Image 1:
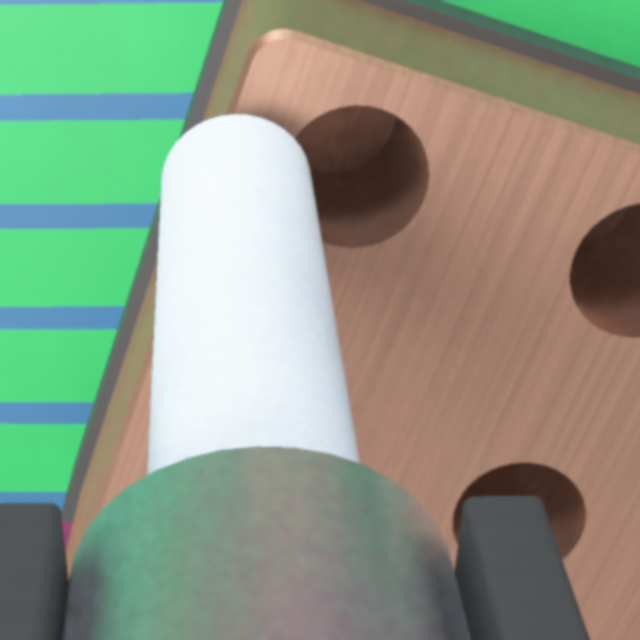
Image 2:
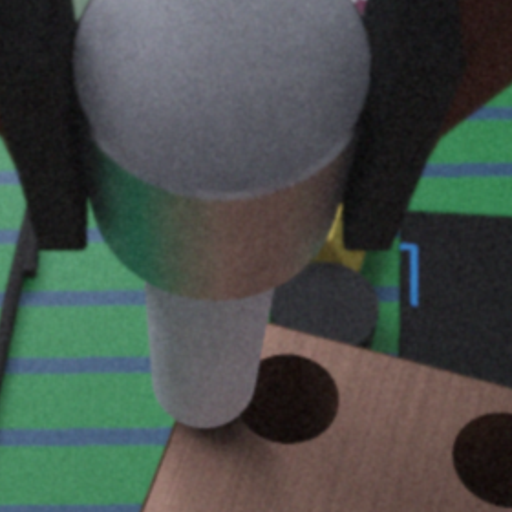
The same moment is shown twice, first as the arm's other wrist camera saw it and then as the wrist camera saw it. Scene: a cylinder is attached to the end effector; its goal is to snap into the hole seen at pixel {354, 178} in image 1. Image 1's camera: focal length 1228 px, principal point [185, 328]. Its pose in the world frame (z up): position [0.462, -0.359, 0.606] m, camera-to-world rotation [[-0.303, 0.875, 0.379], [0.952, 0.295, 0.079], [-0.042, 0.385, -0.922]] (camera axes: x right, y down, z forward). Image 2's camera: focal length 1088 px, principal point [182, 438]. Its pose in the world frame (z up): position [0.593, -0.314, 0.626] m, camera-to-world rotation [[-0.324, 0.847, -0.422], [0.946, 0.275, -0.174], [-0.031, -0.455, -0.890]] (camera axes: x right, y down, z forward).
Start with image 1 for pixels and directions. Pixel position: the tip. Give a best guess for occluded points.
[235, 180]
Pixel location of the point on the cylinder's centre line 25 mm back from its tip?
[242, 287]
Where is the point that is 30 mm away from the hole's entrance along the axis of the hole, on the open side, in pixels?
[379, 256]
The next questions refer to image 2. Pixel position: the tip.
[203, 380]
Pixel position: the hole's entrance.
[287, 398]
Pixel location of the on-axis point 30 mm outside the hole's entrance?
[298, 303]
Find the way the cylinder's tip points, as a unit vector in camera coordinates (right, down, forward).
[0.00, 0.27, 0.96]
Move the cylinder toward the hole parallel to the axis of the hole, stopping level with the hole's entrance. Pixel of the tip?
[203, 393]
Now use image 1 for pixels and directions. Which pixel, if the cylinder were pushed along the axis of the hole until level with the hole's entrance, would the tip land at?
[235, 169]
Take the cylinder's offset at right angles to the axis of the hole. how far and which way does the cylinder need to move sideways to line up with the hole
15 mm right
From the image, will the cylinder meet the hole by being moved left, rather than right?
No
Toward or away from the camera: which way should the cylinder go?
Away from the camera
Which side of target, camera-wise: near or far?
Near.
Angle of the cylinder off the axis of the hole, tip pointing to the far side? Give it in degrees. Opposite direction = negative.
-11.3
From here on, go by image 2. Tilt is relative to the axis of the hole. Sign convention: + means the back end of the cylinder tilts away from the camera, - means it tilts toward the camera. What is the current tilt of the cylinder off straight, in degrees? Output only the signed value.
-11.1
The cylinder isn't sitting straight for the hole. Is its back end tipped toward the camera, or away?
Toward
